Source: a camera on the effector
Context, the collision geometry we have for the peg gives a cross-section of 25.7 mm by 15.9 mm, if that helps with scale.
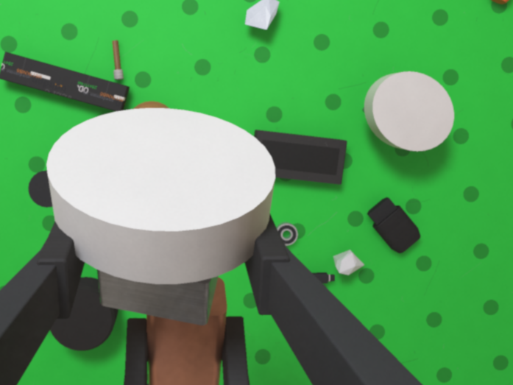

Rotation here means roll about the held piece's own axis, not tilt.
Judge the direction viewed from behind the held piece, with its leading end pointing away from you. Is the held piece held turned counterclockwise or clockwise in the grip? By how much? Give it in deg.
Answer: 14.5° clockwise
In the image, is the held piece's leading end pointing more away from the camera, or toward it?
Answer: away
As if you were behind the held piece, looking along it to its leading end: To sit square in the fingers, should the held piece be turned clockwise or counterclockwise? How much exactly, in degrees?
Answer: 14.5° counterclockwise
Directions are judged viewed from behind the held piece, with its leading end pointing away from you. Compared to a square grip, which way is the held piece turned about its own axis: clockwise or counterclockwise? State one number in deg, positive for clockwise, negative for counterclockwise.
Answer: 14.5
